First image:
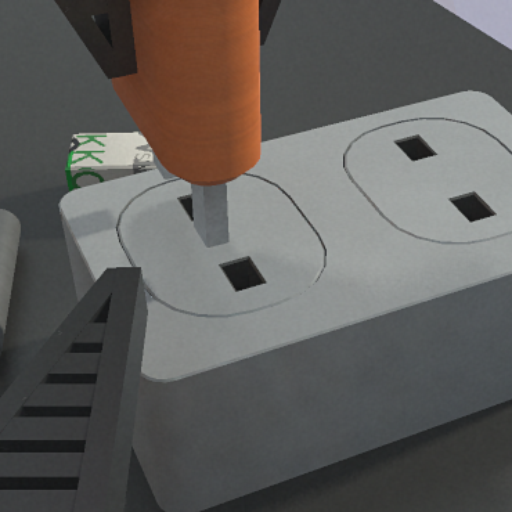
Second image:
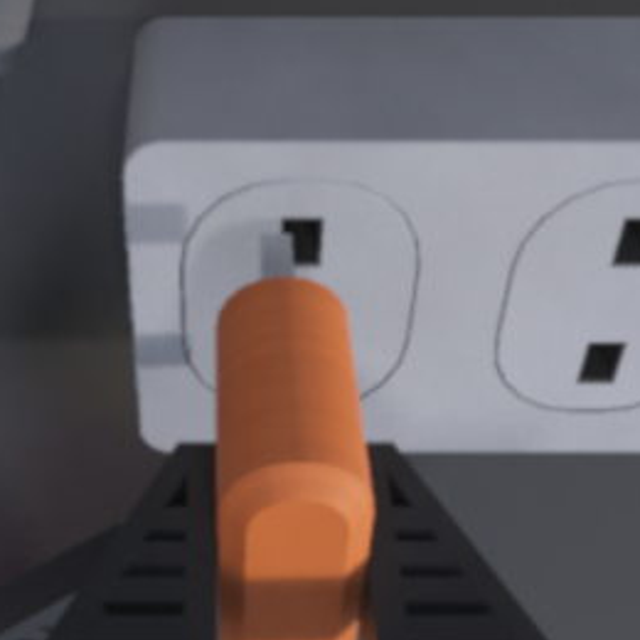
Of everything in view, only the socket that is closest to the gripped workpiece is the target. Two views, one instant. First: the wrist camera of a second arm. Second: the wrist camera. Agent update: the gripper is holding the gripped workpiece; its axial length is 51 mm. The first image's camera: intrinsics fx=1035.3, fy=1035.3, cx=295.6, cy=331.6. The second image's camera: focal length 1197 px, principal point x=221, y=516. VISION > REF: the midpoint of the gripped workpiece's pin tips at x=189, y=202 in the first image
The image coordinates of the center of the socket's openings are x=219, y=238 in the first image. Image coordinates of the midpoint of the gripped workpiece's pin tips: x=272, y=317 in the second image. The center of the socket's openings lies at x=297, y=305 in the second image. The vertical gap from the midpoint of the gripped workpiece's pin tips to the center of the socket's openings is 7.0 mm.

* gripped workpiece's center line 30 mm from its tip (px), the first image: x=178, y=47
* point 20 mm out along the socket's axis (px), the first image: x=212, y=144
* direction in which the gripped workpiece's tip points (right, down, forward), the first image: [-0.01, 0.73, 0.68]
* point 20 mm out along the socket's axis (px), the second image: x=303, y=399
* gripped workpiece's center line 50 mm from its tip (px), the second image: x=292, y=601
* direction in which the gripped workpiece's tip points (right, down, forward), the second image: [-0.02, -0.75, 0.67]
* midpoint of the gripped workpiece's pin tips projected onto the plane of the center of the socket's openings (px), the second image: x=270, y=286
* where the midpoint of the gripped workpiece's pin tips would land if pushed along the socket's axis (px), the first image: x=192, y=233
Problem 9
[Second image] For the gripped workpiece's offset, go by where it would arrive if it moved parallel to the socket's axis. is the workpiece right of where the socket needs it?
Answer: no
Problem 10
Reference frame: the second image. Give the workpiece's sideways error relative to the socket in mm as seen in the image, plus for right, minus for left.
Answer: -4 mm
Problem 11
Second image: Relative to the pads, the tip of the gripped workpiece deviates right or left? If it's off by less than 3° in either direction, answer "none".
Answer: none
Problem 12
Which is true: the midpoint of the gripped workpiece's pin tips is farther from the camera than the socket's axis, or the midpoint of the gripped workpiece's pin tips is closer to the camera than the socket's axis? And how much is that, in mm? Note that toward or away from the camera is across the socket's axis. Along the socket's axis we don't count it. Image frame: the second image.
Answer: closer, 4 mm
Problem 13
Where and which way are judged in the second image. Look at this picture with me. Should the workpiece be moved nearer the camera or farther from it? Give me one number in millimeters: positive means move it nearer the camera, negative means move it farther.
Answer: -4 mm
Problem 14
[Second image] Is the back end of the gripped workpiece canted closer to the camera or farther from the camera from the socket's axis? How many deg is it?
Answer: 0°
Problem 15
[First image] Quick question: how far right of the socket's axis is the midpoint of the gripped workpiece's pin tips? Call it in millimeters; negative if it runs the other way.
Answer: -5
